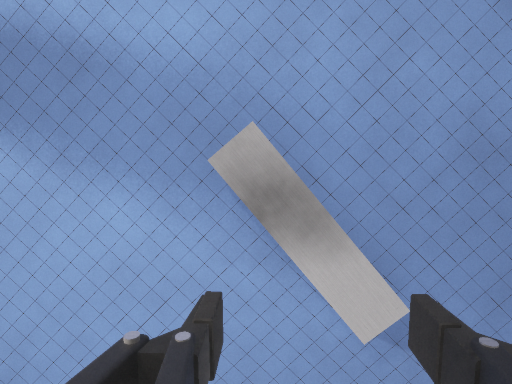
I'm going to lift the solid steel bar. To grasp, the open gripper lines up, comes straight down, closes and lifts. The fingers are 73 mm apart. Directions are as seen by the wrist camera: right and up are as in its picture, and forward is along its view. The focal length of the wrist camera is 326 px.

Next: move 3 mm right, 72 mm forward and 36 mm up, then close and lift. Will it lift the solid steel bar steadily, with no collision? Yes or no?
No

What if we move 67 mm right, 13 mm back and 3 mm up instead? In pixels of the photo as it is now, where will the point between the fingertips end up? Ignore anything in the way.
(508, 324)

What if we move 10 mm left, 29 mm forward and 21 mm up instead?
(282, 252)

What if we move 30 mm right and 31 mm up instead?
(389, 241)

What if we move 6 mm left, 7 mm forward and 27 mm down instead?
(296, 377)

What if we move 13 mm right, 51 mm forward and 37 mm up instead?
(321, 215)

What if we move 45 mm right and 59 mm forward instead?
(374, 279)

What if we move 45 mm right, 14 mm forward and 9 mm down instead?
(412, 326)

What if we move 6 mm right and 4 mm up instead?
(329, 307)
